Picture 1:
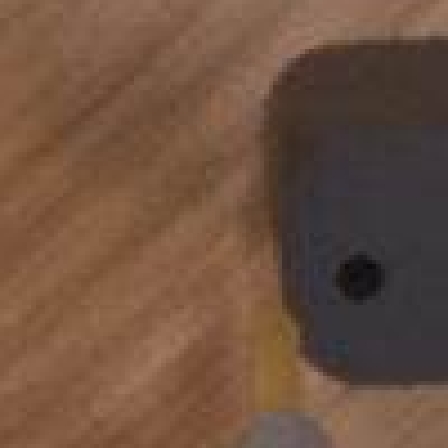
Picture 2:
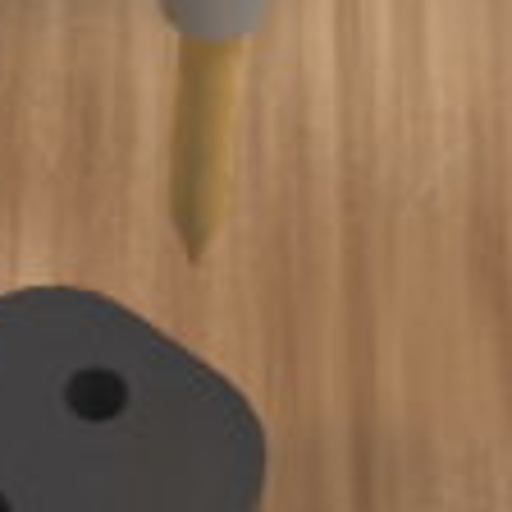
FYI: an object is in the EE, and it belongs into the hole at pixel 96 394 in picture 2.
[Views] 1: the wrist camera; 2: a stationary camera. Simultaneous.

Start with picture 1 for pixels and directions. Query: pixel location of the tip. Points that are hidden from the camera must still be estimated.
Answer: (269, 302)

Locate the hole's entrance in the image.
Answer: (360, 278)

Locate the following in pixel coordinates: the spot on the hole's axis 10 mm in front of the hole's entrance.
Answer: (369, 310)

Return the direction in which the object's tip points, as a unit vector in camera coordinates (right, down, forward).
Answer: [0.03, -0.38, 0.93]

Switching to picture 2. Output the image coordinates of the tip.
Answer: (194, 261)

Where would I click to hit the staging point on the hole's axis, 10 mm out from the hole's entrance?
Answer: (101, 331)

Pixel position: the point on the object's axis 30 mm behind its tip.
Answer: (210, 43)

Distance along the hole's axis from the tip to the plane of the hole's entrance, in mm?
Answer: 10.1 mm

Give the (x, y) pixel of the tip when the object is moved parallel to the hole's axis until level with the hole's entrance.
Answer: (187, 325)

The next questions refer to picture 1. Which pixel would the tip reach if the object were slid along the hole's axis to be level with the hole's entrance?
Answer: (265, 271)

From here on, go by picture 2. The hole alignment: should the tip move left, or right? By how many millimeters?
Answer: left, 7.6 mm

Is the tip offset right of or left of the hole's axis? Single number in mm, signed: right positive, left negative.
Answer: 7.6

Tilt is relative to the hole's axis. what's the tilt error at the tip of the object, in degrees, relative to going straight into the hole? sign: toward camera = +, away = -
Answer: +2°

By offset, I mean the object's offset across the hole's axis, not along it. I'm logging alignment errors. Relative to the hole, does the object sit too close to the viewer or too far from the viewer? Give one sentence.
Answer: It sits too far from the viewer.

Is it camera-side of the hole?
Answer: No.

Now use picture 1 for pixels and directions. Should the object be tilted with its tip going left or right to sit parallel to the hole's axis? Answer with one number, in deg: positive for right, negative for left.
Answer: -1

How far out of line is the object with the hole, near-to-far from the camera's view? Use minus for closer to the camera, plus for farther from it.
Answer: -3.3 mm

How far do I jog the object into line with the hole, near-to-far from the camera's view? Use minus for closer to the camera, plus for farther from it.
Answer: +3.3 mm
